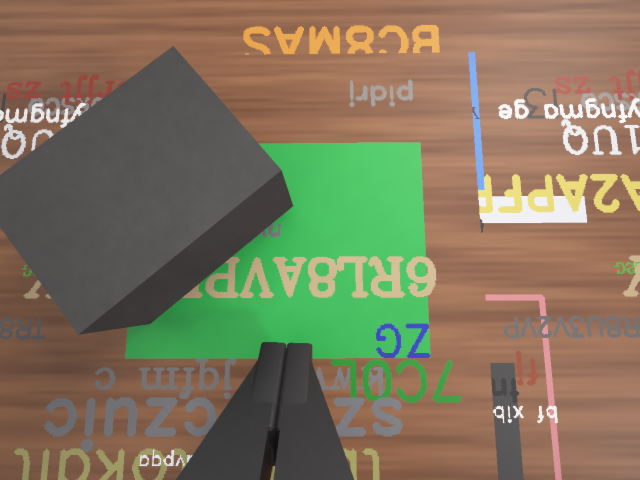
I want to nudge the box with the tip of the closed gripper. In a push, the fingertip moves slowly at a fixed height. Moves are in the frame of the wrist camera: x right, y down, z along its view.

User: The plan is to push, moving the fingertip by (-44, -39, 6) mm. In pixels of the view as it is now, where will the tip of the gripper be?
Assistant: (144, 226)

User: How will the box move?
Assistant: It slides, and turns clockwise by about 35° (seen from above).
